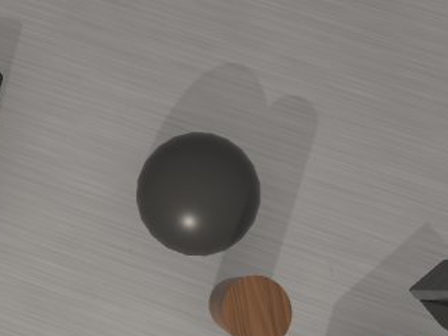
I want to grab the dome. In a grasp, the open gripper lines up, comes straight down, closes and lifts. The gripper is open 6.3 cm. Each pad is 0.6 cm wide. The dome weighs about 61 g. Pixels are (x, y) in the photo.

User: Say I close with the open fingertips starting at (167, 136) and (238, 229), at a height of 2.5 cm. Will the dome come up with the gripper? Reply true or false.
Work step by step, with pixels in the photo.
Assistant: Way in: clear.
The fingers overlap it by 1.2 cm from their tips.
They meet a corner or a slope.
That's too steep for friction to hold.
Answer: false
